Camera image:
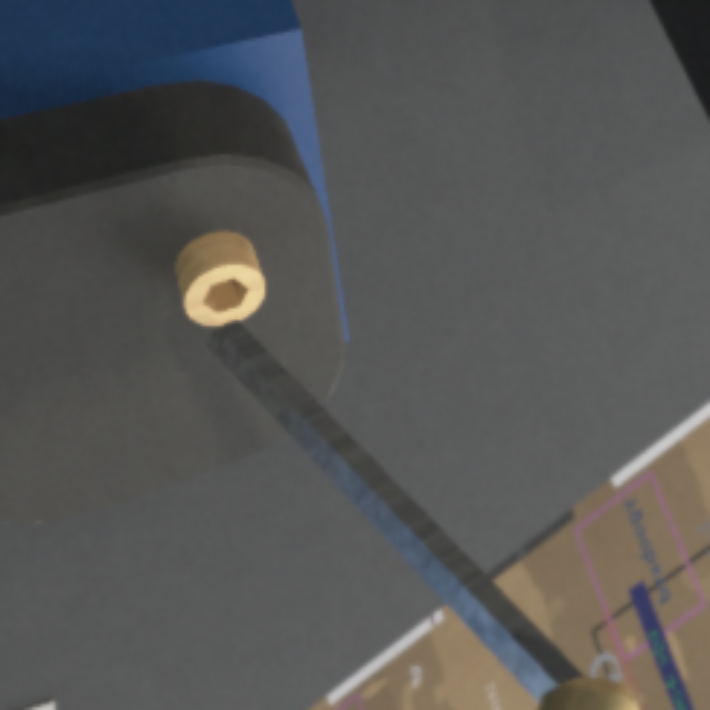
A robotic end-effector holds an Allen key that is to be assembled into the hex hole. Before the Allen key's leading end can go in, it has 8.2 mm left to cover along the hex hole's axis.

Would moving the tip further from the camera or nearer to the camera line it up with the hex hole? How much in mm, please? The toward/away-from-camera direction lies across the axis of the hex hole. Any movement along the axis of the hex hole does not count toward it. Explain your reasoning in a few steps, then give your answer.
Tip at x=225, y=336, hex hole at x=225, y=295
Gap along the axis ≈ 8.2 mm
Pushed straight in, it lands at x=207, y=271
Its miss has a component of 29.2 px nearer to the camera
Scale that way ≈ 9.72 px/mm
Offset = 29.2 / 9.72 = 3.0 mm
Final answer: further, 3.0 mm
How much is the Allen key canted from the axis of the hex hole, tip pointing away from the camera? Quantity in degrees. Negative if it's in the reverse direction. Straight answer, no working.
0
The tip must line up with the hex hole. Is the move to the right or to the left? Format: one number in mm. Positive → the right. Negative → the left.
0.8
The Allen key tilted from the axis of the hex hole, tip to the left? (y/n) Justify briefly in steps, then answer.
Tip at x=225, y=336
30 mm back along its center line: x=453, y=575
If it were straight, that would be at x=318, y=659
The difference has a component of 155.0 px to the right
At about 18.44 px/mm, that's 155.0 / 18.44 = 8.4 mm
Its tail end leans asin(8.4 / 30) = 16° that way, so its tip points to the left
Final answer: yes
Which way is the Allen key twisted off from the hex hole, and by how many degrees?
Clockwise, 9°
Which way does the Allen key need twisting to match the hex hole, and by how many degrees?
Counterclockwise, 9°
